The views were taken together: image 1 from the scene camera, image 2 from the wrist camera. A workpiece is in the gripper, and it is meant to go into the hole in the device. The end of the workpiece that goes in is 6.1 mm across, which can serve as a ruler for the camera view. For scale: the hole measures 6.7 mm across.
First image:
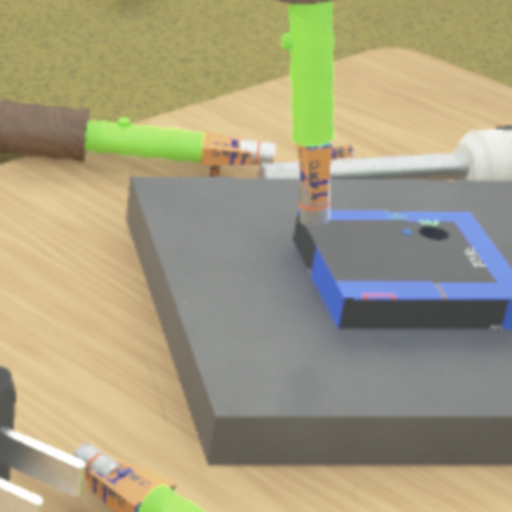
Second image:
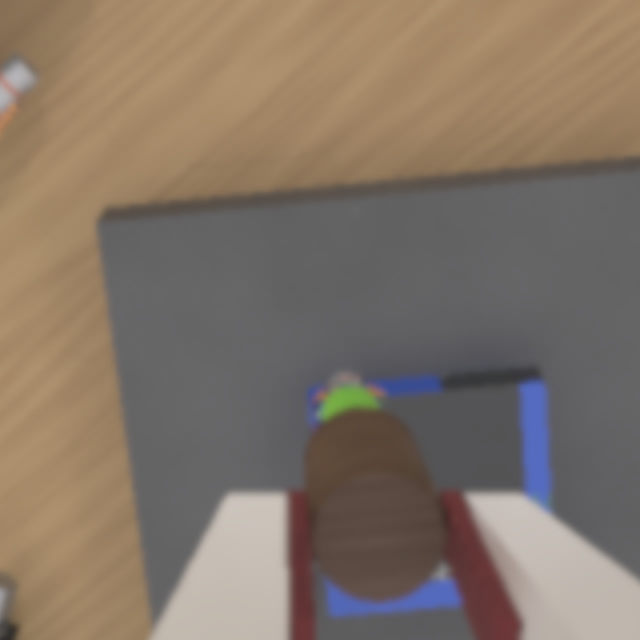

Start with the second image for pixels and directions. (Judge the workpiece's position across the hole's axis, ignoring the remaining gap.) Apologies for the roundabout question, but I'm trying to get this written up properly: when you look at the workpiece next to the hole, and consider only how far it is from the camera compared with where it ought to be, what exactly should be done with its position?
Move it farther from the camera
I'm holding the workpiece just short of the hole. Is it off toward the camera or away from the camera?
It's off toward the camera.
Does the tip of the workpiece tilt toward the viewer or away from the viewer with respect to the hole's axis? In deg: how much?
away, 10°
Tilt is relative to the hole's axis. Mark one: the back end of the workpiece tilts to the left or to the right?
right
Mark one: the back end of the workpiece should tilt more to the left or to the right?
left
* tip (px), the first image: (314, 219)
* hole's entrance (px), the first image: (433, 233)
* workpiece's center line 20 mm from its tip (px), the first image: (313, 129)
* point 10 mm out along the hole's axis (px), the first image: (443, 192)
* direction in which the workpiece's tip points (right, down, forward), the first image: [0.14, 0.84, 0.53]
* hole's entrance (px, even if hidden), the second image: (492, 540)
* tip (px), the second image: (345, 391)
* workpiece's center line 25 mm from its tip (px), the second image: (353, 424)
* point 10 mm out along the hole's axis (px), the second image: (501, 568)
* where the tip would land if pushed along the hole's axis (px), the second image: (341, 359)
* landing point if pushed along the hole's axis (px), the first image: (303, 282)
